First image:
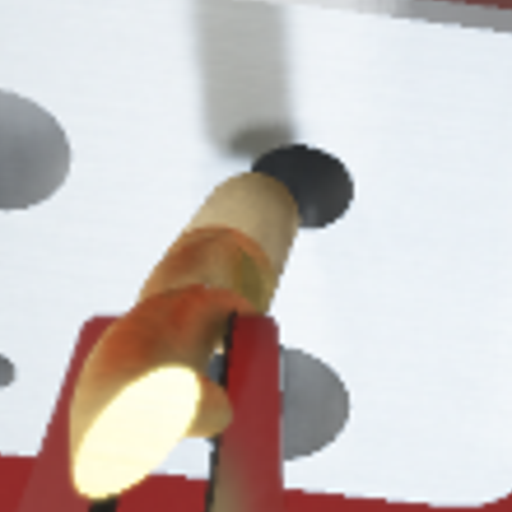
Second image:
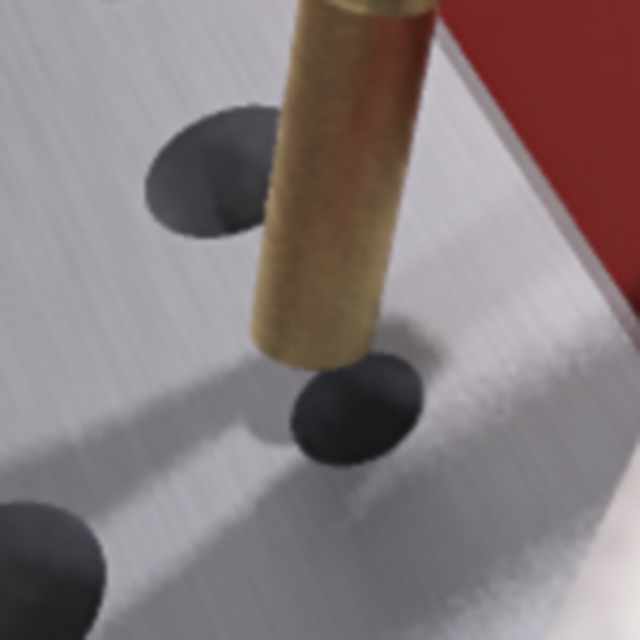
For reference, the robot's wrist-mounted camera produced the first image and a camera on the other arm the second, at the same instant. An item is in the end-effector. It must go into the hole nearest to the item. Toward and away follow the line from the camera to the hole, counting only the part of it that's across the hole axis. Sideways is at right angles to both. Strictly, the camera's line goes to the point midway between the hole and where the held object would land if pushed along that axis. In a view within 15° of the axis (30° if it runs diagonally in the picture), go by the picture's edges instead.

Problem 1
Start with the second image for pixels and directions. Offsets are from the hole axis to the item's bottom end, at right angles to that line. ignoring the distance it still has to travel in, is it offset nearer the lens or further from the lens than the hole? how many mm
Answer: further from the lens, 4.7 mm
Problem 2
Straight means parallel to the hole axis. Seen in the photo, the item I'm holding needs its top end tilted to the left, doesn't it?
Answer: Yes
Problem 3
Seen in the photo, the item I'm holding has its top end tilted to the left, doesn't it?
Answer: No
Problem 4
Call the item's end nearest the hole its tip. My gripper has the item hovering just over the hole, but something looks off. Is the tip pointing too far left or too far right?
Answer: Too far left.
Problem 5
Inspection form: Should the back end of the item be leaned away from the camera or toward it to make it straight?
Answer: The back end should be leaned 2° toward the camera.
